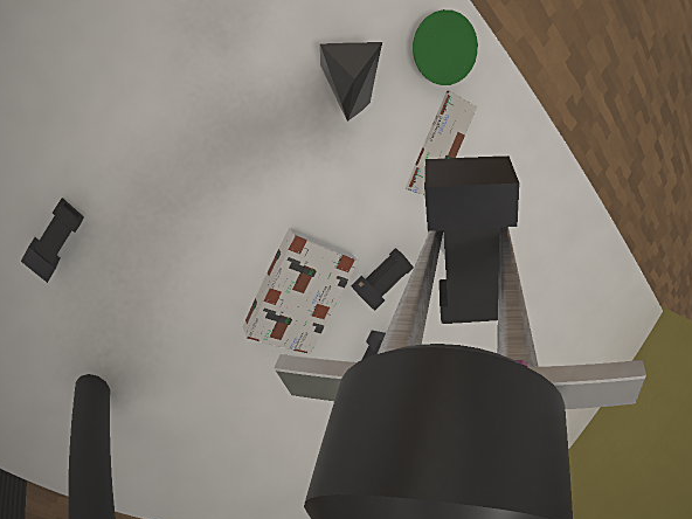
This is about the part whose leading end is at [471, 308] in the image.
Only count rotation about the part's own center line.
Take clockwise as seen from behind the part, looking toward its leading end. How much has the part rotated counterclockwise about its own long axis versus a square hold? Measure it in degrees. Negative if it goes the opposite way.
8
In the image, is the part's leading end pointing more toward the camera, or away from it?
away
